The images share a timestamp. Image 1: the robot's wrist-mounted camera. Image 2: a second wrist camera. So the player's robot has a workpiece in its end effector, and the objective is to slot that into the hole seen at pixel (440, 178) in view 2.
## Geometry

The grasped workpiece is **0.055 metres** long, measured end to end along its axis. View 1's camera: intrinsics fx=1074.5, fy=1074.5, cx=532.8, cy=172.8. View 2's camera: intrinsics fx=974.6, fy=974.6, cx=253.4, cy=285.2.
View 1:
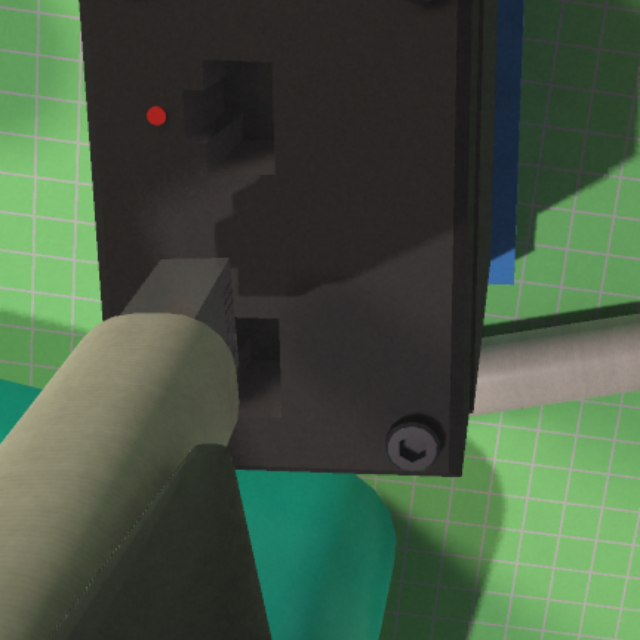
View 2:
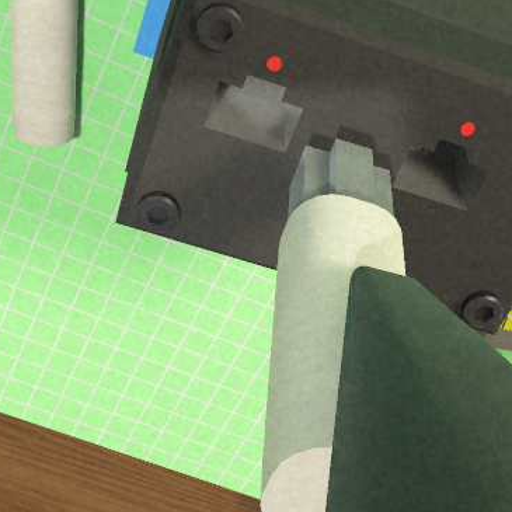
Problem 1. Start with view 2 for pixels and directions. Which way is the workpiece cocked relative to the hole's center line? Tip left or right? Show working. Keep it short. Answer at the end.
Tip at [339, 177]
30 mm back along its center line: [340, 322]
If it were straight, that would be at [355, 314]
The difference has a component of 16.1 px left
At about 9.29 px/mm, that's 16.1 / 9.29 = 1.7 mm
Its back end leans asin(1.7 / 30) = 3° that way, so its tip points right
Final answer: right
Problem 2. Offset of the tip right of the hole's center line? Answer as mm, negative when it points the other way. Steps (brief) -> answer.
Tip at [339, 177], hole at [440, 178]
Gap along the axis ≈ 12.0 mm
Pushed straight in, it lands at [334, 136]
Its miss has a component of 95.1 px left
Scale that way ≈ 7.01 px/mm
Offset = 95.1 / 7.01 = 13.6 mm
Final answer: -13.6
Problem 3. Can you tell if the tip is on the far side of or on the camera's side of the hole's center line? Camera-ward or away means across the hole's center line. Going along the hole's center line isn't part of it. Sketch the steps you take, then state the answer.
View 2: tip at [339, 177], hole at [440, 178]
View 1: tip at [201, 311], hole at [239, 118]
Let g be the gap along the axis, d the offset away from view 2's camera, and s the offset to the right in view 2
s ≈ -13.6 mm
In view 2 it looks -4.0 mm out along the axis: 0.51 g + 0.86 d + 0.08 s = -4.0
In view 1 it looks 15.4 mm out along the axis: 0.34 g - 0.94 d - 0.11 s = 15.4
Solving: g = 11.9 mm, d = -10.5 mm
Final answer: camera's side
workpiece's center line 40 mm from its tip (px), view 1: [50, 573]
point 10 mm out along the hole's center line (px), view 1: [212, 140]
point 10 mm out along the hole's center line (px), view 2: [450, 214]
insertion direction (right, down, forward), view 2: [0.02, -0.58, 0.81]
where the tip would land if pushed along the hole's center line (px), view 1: [233, 269]
